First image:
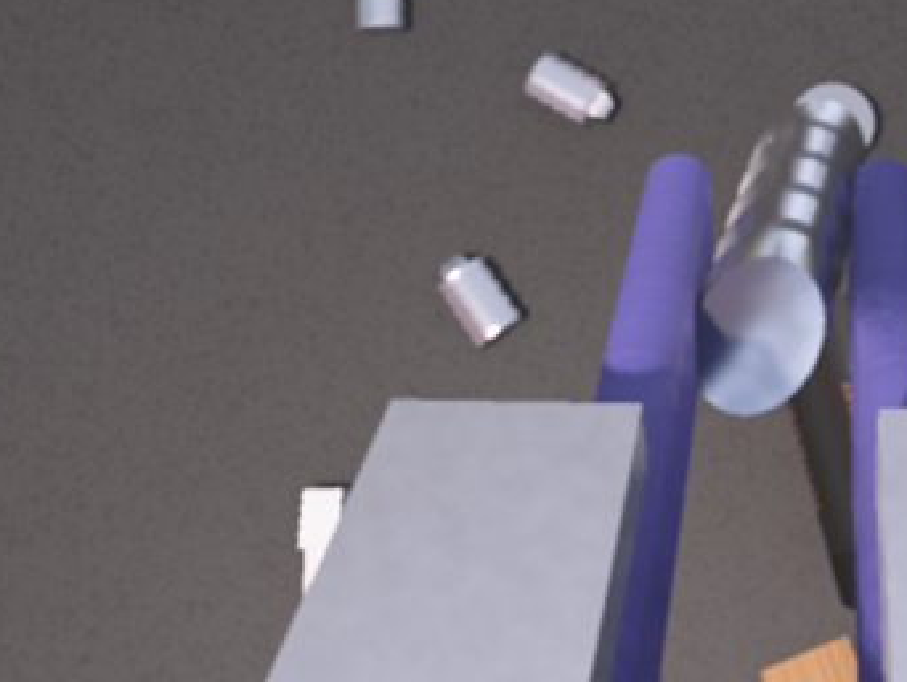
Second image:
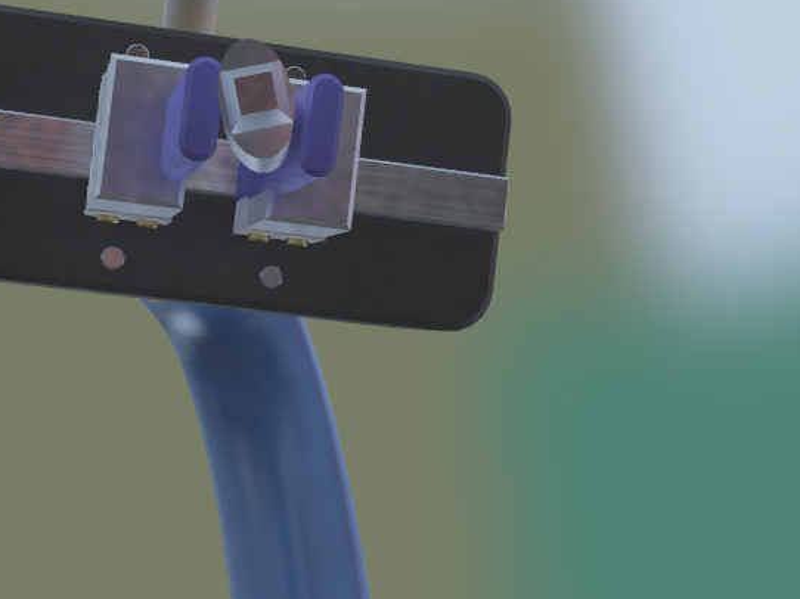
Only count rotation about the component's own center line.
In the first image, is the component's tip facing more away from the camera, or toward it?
away

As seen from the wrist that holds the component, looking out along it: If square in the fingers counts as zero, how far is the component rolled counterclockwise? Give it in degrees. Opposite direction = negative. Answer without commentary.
-17.8
